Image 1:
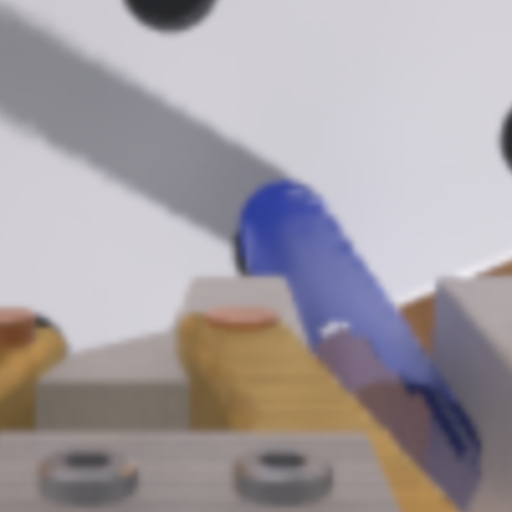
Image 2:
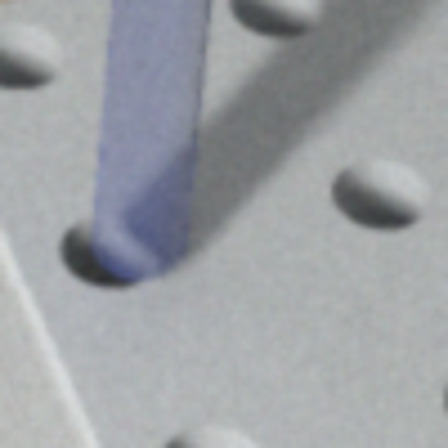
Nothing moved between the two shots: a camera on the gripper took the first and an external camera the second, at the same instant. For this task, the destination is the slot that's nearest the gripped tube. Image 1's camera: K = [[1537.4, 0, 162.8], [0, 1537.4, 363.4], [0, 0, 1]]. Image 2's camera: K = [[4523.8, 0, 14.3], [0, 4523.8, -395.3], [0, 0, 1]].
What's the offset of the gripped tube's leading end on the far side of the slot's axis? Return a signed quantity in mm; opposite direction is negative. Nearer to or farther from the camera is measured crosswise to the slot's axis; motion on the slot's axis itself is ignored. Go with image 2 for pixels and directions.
-0.2
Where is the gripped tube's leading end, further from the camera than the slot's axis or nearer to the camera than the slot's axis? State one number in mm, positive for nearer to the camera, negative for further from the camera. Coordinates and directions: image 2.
0.2
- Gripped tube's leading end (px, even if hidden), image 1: (284, 225)
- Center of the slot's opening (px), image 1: (281, 250)
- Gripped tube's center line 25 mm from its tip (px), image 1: (300, 261)
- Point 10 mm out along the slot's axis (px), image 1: (287, 264)
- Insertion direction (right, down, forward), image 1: [0.00, -0.25, 0.97]
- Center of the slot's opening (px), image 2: (110, 251)
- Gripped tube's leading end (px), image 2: (138, 249)
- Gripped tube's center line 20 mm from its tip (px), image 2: (148, 137)
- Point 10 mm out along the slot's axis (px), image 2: (115, 196)
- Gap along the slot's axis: 1.2 mm
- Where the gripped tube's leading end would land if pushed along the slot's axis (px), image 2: (137, 255)
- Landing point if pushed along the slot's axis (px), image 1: (283, 223)
